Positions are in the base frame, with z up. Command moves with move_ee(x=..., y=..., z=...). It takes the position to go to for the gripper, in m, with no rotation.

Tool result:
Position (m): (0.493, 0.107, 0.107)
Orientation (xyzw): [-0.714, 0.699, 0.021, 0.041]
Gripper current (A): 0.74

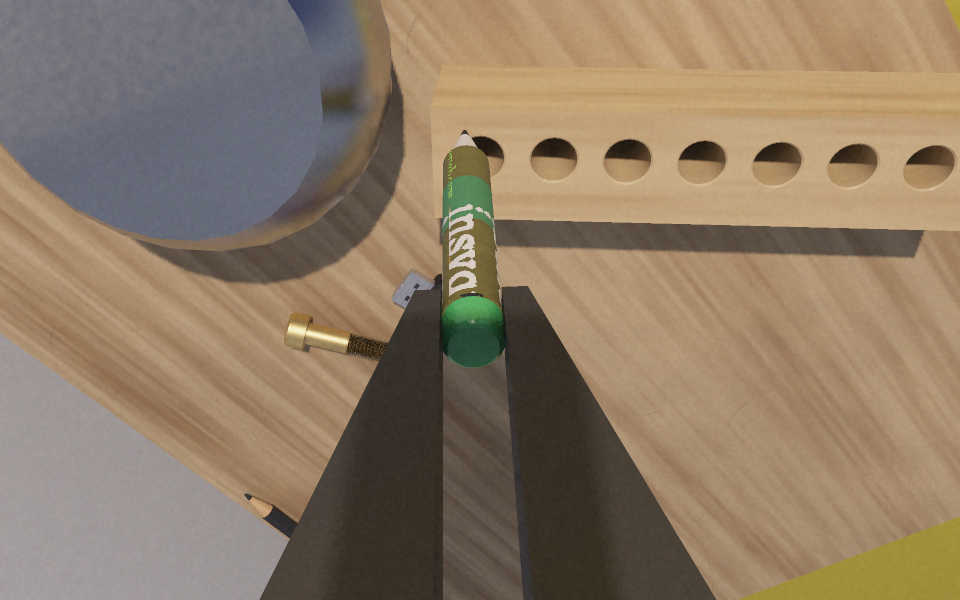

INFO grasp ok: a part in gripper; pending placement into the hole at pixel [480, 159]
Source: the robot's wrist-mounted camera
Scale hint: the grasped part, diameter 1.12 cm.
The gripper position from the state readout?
(0.493, 0.107, 0.107)
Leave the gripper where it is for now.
move_ee(x=0.493, y=0.107, z=0.107)
